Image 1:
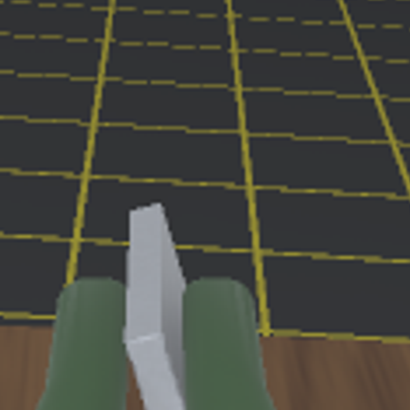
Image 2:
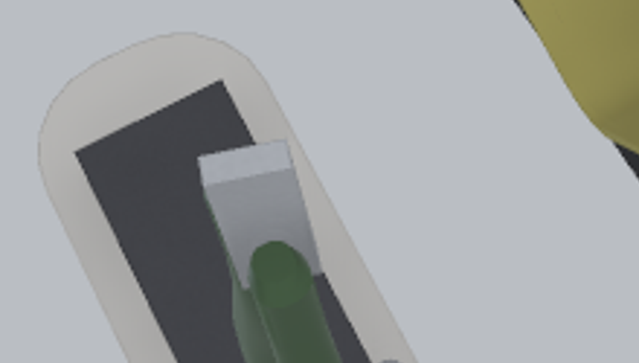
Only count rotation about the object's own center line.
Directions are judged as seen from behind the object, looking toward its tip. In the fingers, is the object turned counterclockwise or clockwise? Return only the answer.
counterclockwise
